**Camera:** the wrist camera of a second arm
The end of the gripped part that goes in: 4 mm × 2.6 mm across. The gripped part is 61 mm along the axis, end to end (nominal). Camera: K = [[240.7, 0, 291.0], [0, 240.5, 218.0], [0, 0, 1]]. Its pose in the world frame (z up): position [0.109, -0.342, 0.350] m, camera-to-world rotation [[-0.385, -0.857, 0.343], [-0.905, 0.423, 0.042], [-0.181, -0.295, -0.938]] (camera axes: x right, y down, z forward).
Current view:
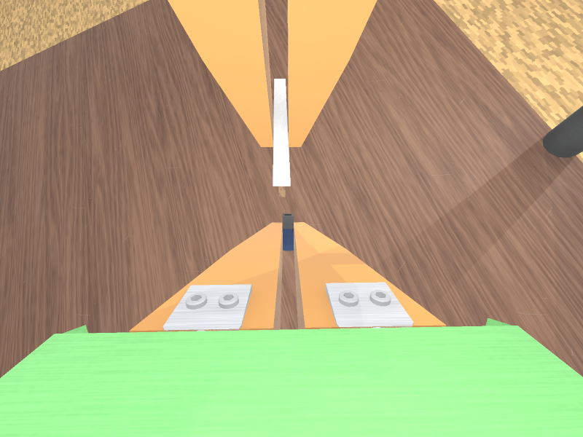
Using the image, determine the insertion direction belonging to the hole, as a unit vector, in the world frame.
[-0.70, 0.41, -0.59]
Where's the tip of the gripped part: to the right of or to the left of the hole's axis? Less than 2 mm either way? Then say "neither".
left
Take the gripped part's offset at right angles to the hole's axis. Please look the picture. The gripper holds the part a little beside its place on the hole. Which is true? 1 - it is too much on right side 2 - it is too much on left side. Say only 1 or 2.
2
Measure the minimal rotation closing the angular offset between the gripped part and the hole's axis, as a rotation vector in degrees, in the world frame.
[1, 2, 0]
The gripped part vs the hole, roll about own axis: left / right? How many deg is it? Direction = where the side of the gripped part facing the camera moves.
Unclear from this view: probably between 14 degrees left and 55 degrees right. A closer look or another angle would help.
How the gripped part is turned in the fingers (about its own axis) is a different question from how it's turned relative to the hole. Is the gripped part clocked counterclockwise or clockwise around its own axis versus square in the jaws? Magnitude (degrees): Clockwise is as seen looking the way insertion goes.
Hard to tell from this view: somewhere between 32 degrees clockwise and 37 degrees counterclockwise. I'd look again from closer, or from another side.
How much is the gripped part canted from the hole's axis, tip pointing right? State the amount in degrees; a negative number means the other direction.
0
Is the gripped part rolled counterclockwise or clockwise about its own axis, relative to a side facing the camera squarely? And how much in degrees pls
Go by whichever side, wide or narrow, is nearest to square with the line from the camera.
Hard to tell from this view: somewhere between 11 degrees clockwise and 58 degrees counterclockwise. I'd look again from closer, or from another side.
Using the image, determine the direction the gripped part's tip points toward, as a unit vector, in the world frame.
[-0.68, 0.41, -0.61]
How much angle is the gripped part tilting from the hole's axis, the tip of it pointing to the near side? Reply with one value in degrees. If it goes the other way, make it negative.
-2
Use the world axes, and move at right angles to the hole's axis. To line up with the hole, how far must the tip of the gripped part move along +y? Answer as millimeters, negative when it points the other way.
-3.2
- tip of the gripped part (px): (282, 196)
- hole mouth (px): (287, 214)
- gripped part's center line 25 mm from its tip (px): (281, 153)
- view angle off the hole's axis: 72 degrees
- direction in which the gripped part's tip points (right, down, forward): [0.00, 0.93, 0.36]
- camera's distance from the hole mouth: 14.8 cm
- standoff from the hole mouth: 12.0 mm
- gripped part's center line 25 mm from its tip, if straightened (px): (281, 152)
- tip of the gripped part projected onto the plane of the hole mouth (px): (282, 215)
